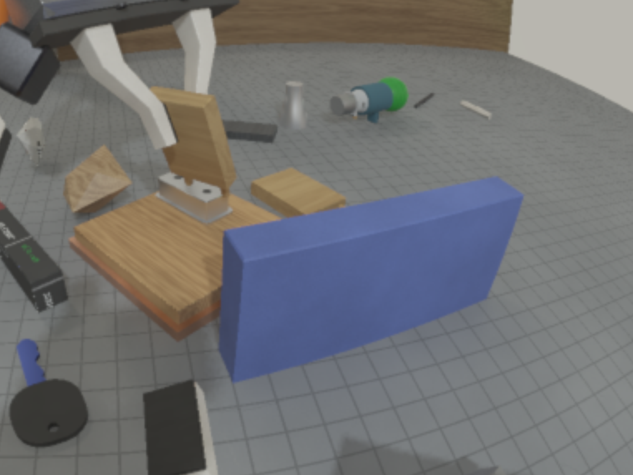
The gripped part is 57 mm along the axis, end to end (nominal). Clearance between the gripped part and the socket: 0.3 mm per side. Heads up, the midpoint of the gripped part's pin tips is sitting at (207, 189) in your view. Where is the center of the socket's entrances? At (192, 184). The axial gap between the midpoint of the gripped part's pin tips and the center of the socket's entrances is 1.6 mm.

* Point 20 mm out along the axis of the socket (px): (190, 148)
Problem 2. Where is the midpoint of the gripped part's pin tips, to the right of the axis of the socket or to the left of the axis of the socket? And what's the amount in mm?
Right, 7.8 mm
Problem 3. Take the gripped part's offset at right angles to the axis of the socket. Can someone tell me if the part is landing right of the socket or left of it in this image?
It's landing right of it.
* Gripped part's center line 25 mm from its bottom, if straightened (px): (206, 142)
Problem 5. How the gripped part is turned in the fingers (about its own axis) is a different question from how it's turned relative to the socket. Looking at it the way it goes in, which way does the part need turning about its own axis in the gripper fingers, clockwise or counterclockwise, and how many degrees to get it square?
12° clockwise
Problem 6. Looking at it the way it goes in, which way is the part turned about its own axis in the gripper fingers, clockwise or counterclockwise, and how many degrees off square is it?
12° counterclockwise
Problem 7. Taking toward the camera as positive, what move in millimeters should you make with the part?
-9.3 mm
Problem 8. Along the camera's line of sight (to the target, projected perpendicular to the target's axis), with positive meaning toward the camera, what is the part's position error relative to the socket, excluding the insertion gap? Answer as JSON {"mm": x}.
{"mm": 9.3}
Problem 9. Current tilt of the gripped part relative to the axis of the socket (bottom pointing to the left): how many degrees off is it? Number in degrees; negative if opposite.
-13
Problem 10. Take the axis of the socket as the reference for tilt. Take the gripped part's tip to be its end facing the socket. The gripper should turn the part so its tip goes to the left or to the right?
So the tip goes to the left.
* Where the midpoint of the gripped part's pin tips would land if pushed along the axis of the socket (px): (207, 192)
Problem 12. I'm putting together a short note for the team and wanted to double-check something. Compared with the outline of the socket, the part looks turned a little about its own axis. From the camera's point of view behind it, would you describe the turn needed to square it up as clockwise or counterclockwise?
Clockwise
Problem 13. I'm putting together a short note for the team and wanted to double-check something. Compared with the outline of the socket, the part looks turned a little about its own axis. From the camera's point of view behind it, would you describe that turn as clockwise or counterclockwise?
Counterclockwise
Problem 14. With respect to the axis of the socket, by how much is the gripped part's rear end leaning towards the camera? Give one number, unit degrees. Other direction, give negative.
16
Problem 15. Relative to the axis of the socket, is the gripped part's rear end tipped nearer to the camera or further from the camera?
Nearer
